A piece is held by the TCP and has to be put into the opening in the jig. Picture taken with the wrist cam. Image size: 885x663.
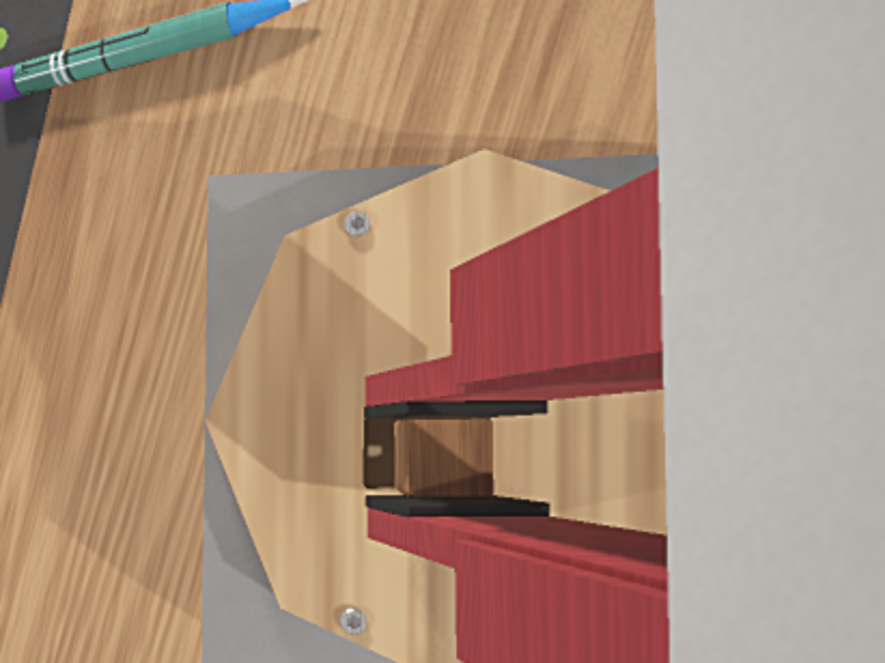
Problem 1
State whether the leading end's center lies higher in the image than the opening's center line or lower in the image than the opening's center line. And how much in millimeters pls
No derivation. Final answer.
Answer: 0 mm

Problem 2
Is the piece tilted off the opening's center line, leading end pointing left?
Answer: No

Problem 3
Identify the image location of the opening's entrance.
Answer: (402, 453)

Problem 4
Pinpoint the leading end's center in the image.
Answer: (433, 455)

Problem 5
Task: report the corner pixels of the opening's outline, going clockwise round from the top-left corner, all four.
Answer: (363, 415), (443, 415), (442, 491), (362, 489)

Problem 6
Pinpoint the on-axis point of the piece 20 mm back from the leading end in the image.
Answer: (448, 457)

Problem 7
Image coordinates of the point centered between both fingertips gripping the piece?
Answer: (426, 456)

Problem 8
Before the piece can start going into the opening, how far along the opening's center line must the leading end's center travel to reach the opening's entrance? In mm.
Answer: Can't tell exactly from nearly end-on: about 0 to 5 mm. A look from the side would settle it.

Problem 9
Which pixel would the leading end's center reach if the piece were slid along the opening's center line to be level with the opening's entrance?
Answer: (431, 455)
